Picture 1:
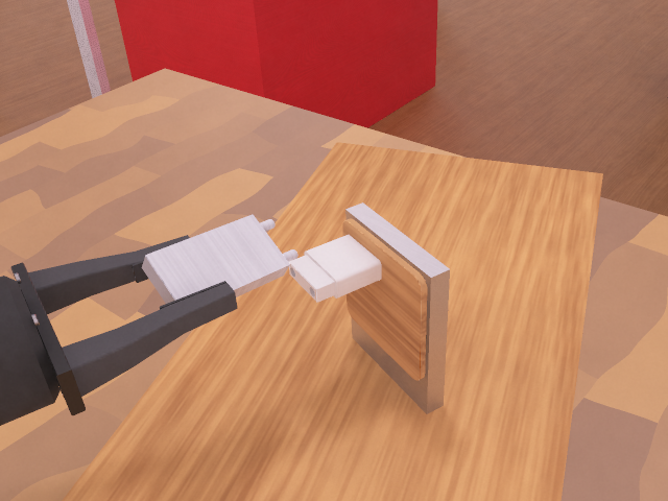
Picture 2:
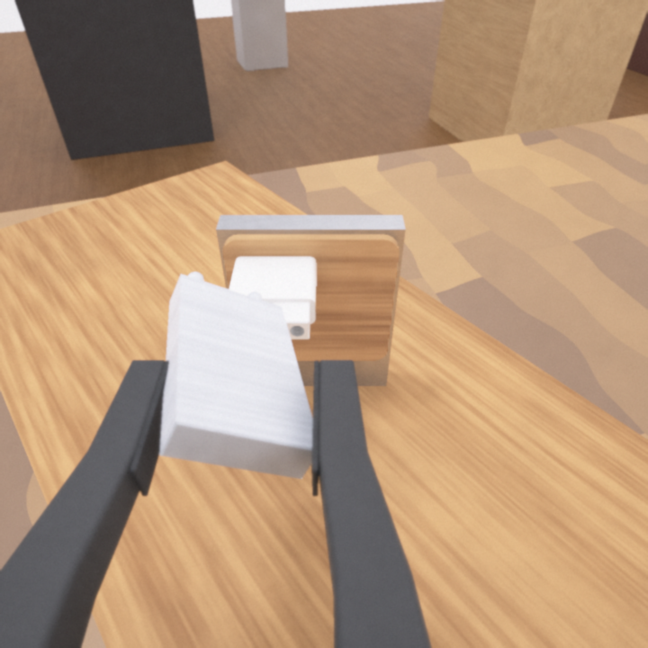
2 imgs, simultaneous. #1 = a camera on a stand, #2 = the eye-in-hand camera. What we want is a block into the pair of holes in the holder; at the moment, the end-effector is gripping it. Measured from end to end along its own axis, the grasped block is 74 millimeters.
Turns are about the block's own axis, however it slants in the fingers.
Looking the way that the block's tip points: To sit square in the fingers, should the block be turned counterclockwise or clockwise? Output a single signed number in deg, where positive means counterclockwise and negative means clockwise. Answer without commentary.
28
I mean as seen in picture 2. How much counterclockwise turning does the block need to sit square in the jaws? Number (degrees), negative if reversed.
28
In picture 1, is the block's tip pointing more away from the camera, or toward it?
Away
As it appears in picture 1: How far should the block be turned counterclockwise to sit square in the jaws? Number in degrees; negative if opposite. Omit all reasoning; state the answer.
28
